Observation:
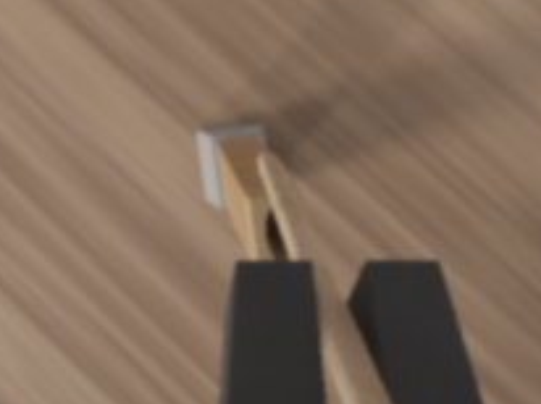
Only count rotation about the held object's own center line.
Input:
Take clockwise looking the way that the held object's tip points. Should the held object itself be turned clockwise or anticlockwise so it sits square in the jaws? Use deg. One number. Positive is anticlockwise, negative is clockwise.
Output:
-30
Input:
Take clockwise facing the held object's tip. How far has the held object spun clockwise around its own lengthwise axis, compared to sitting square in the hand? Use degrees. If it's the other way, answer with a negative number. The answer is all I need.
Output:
30
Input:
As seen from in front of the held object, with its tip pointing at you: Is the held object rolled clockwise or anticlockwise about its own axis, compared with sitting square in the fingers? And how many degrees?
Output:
clockwise, 30°
